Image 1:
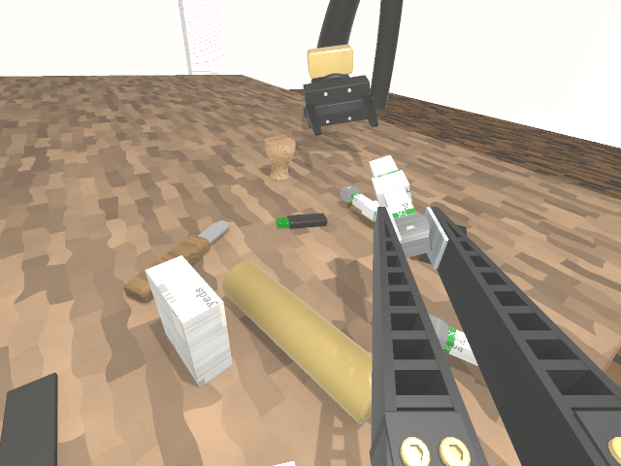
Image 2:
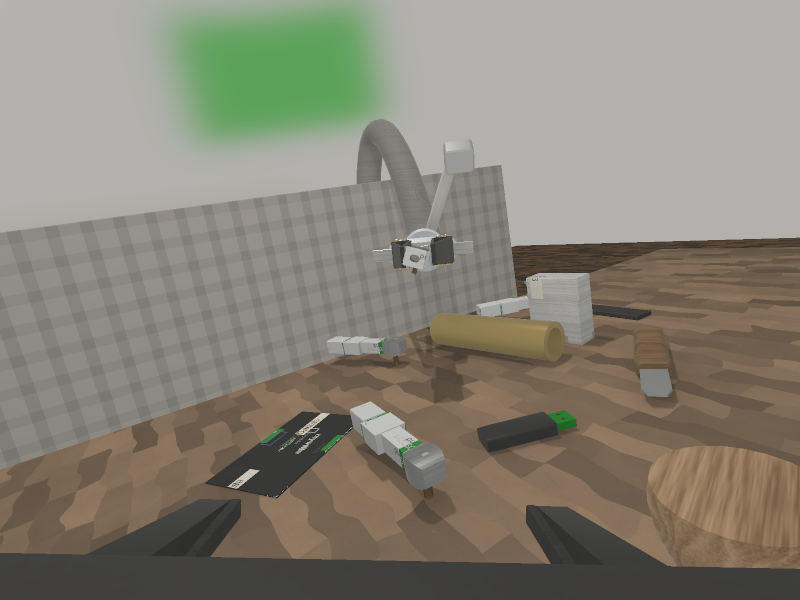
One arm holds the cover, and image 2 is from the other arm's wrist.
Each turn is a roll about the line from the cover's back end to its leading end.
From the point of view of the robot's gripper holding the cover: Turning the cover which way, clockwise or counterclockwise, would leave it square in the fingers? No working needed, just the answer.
clockwise

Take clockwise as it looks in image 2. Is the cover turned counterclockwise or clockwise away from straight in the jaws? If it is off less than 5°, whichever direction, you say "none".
clockwise
